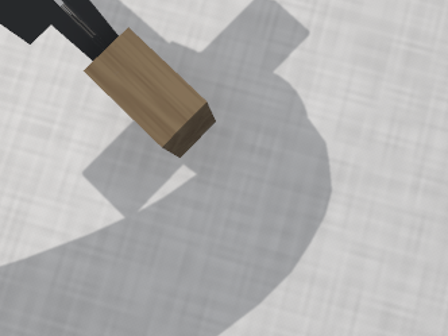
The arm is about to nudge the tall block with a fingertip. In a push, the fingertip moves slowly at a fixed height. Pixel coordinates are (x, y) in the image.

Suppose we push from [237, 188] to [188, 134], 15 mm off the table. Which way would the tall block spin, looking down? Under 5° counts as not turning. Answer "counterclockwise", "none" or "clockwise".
none
